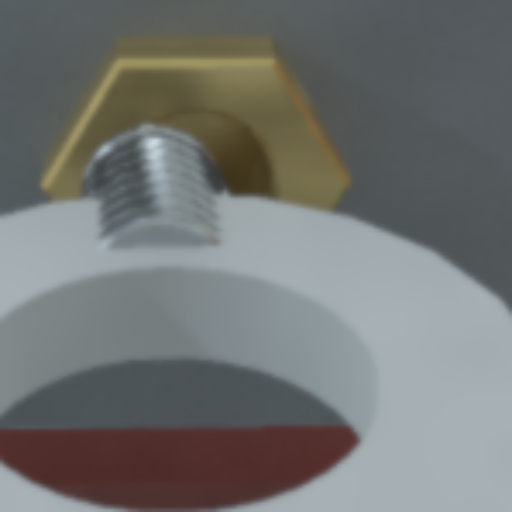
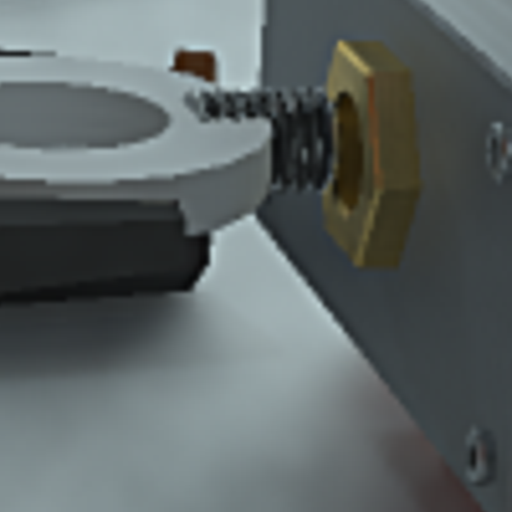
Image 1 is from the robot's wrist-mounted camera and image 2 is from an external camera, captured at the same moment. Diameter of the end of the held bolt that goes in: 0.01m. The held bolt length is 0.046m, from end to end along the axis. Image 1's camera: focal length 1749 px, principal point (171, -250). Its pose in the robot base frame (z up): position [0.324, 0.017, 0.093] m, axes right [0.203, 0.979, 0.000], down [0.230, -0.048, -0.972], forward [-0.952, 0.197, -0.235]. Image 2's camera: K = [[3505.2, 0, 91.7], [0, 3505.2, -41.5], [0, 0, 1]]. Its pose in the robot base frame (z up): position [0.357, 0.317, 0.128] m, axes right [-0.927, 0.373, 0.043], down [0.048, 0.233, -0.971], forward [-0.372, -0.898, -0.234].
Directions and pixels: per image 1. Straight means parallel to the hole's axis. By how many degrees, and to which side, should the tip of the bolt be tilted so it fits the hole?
2° to the right
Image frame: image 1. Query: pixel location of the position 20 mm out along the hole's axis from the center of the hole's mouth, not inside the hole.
(208, 354)
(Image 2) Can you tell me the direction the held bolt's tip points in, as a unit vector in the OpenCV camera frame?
[0.97, -0.01, 0.23]
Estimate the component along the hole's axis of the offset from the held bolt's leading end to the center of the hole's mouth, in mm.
1.1
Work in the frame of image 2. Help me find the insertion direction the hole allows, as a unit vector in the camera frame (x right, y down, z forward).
[0.98, -0.01, 0.20]
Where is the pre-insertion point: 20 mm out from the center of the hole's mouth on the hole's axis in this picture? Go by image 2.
(132, 157)
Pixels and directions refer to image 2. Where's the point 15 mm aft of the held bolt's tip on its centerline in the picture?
(168, 143)
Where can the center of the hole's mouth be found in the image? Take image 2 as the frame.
(345, 153)
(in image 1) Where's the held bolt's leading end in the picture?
(152, 189)
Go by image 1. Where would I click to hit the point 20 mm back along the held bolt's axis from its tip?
(165, 358)
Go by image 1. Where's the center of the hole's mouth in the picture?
(196, 187)
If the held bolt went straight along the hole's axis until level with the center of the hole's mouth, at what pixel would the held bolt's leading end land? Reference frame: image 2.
(336, 139)
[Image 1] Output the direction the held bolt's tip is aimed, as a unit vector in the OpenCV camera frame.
[-0.05, -0.24, 0.97]
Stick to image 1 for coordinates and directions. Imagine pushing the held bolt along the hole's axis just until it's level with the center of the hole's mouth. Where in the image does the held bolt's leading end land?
(151, 182)
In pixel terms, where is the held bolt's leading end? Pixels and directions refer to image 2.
(325, 139)
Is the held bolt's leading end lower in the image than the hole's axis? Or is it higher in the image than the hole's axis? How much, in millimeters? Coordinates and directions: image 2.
1.3 mm higher
